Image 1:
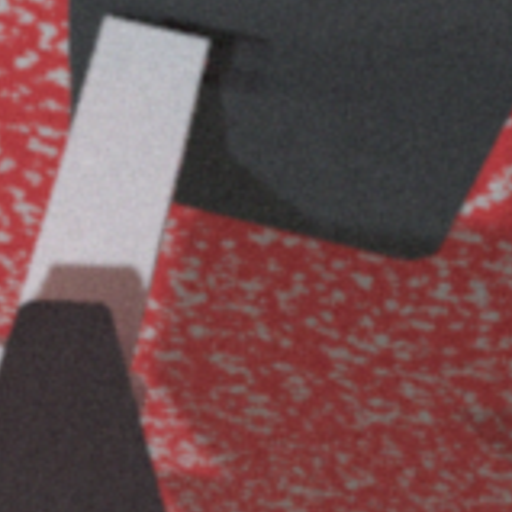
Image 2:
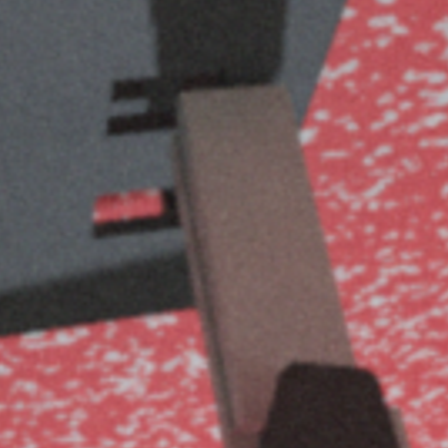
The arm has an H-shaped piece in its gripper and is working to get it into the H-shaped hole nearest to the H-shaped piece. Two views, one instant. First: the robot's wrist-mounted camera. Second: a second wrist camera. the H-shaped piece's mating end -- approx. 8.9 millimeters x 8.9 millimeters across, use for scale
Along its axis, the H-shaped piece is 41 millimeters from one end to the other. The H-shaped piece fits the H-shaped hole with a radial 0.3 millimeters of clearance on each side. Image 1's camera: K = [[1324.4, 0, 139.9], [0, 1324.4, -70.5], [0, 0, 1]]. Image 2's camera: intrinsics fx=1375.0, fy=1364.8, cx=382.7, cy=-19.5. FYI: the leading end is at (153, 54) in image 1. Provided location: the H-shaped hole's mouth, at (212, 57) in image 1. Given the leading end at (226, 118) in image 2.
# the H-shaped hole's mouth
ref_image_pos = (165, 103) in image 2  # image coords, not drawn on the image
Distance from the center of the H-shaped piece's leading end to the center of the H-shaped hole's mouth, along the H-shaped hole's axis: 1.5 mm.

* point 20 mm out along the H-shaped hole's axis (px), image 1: (158, 267)
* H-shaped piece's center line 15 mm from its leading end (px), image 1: (110, 213)
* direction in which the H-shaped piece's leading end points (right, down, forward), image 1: [0.24, -0.80, 0.55]
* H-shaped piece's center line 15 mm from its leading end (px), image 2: (261, 278)
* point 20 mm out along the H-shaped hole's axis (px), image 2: (207, 329)
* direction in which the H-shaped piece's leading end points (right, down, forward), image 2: [-0.25, -0.78, 0.57]
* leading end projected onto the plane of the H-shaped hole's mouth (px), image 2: (223, 102)
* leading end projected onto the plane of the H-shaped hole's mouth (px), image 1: (158, 39)
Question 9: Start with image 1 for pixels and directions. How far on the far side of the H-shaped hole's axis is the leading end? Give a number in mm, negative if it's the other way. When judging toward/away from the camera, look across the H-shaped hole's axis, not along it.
-0.4
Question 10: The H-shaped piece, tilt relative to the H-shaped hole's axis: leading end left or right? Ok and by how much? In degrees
1 degree left
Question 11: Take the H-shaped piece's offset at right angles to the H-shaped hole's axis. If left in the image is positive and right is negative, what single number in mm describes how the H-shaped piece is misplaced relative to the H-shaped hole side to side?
+5.0 mm
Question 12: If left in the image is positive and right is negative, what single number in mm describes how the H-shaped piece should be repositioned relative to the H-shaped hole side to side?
-5.0 mm
